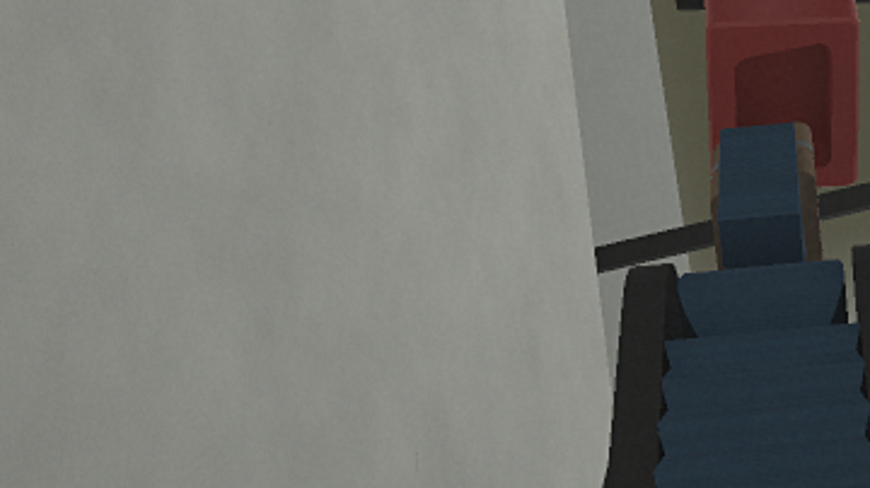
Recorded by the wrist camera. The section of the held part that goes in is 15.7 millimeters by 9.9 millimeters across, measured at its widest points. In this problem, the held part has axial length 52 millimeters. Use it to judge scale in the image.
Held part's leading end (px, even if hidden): [767, 190]
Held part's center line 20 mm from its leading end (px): [770, 324]
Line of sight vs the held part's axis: 34 degrees

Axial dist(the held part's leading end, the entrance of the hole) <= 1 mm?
No
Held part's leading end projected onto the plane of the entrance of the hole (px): [762, 124]

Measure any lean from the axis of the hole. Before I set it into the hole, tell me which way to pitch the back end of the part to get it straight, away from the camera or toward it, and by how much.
Away from the camera by 5°

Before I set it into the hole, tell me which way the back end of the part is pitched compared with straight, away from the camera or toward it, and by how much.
Toward the camera by 5°

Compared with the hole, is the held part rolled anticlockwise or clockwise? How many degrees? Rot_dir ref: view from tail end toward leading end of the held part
Anticlockwise, 4 degrees

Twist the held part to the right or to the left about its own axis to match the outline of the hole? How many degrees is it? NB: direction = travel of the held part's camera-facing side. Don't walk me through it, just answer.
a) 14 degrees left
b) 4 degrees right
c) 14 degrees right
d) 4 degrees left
b

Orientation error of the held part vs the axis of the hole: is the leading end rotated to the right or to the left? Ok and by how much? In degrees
Right, 1 degree
